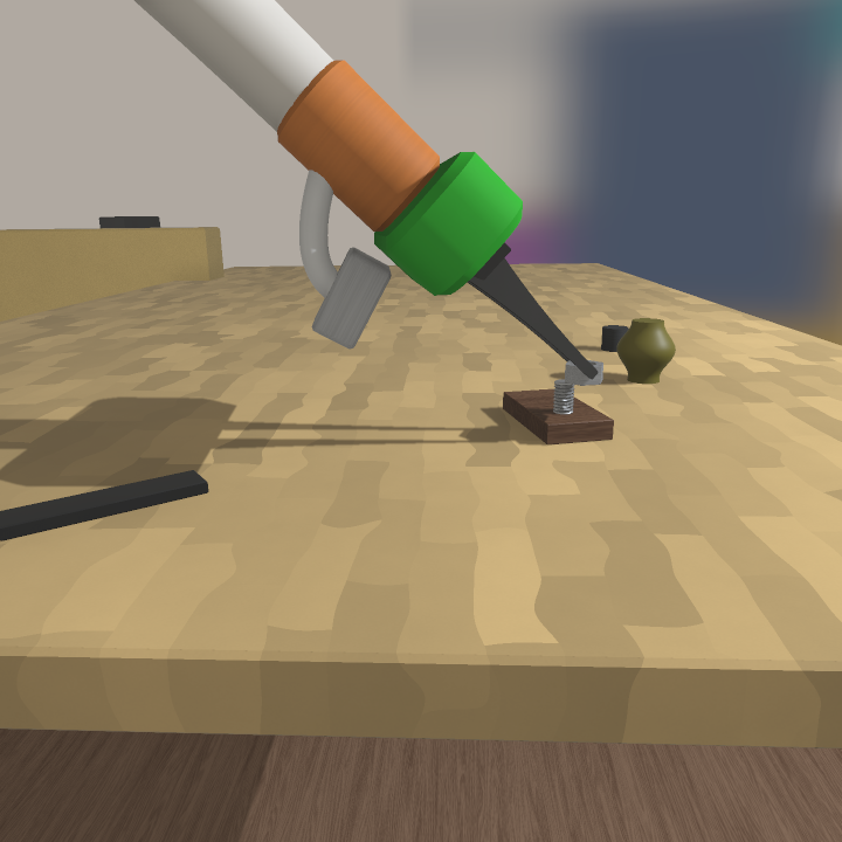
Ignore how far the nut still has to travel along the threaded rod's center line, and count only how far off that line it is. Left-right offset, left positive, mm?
-10.5 mm

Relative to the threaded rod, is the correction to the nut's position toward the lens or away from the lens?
Away from the lens

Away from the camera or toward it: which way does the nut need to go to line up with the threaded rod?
away

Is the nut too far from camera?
No
